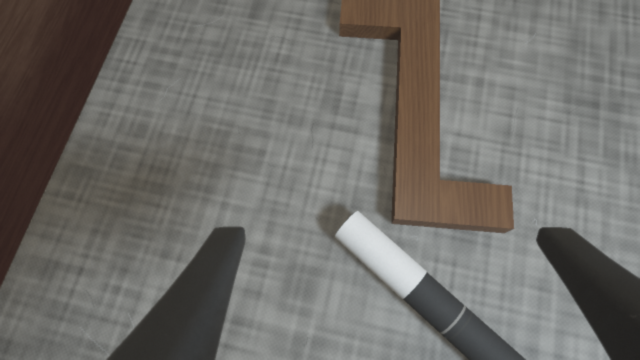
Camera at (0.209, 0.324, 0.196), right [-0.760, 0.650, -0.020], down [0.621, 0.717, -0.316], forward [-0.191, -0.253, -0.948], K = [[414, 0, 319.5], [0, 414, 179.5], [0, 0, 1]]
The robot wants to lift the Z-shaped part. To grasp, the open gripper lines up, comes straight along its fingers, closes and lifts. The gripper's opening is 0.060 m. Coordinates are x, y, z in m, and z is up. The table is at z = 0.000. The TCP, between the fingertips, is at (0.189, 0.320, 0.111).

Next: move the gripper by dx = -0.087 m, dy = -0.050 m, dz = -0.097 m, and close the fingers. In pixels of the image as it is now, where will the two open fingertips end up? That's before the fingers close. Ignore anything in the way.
(360, 83) and (480, 83)

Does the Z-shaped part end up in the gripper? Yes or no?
No

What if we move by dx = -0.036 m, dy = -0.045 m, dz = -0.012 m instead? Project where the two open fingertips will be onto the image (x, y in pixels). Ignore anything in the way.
(258, 39) and (473, 38)

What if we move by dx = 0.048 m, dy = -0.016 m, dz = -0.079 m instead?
(157, 325) and (317, 326)

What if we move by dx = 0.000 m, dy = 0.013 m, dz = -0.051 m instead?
(300, 295) and (491, 296)

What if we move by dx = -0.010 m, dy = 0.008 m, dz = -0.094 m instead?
(319, 276) and (462, 276)

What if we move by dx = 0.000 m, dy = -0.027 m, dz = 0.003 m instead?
(168, 139) and (445, 139)

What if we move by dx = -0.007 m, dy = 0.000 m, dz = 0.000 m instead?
(270, 213) and (558, 214)
